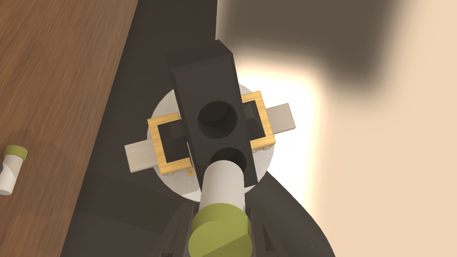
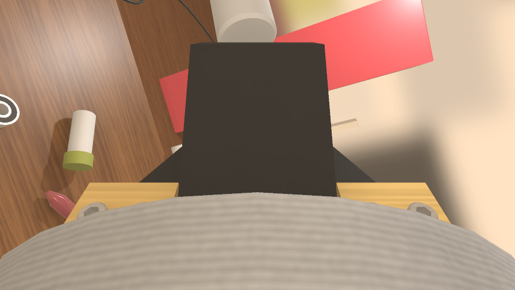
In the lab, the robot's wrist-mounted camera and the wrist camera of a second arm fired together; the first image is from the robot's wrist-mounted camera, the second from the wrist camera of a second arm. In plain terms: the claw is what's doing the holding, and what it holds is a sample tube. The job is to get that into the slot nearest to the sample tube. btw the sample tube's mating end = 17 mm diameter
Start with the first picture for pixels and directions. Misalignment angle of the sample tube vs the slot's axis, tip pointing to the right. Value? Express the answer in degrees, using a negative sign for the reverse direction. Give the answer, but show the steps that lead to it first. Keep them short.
Tip at (223, 177)
30 mm back along its center line: (221, 216)
If it were straight, that would be at (238, 217)
The difference has a component of 15.5 px to the left
At about 2.8 px/mm, that's 15.5 / 2.8 = 5.5 mm
Its rear end leans asin(5.5 / 30) = 11° that way, so its tip points to the right
Answer: 11

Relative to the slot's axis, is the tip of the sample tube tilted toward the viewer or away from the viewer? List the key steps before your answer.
Tip at (223, 177)
30 mm back along its center line: (221, 216)
If it were straight, that would be at (238, 217)
The difference has a component of 6.1 px toward the viewer
At about 2.3 px/mm, that's 6.1 / 2.3 = 2.7 mm
Its rear end leans asin(2.7 / 30) = 5° that way, so its tip points away from the viewer
Answer: Away

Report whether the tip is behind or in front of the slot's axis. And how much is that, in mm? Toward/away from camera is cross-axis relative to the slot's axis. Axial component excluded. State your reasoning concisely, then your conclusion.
The first picture: tip at (223, 177), slot at (227, 164)
The second picture: tip at (248, 39), slot at (262, 76)
Let g be the gap along the axis, d the offset away from the first picture's camera, and s the offset to the right in the first picture
s ≈ -3.6 mm
In the first picture it looks 4.1 mm out along the axis: 0.49 g + 0.87 d + 0.02 s = 4.1
In the second picture it looks 10.0 mm out along the axis: 0.86 g + 0.51 d - 0.08 s = 10.0
Solving: g = 12.7 mm, d = -2.3 mm
Answer: 2.3 mm in front

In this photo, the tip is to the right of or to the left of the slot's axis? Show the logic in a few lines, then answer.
Tip at (223, 177), slot at (227, 164)
Gap along the axis ≈ 12.7 mm
Pushed straight in, it lands at (218, 163)
Its miss has a component of 7.9 px to the left
Scale that way ≈ 2.19 px/mm
Offset = 7.9 / 2.19 = 3.6 mm
Answer: Left
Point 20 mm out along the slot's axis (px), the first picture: (236, 186)
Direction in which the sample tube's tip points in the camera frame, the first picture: [0.01, -0.36, 0.93]
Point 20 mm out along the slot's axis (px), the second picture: (261, 13)
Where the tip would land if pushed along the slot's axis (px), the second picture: (247, 80)

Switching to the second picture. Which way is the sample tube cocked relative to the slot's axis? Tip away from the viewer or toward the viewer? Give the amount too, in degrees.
4° toward
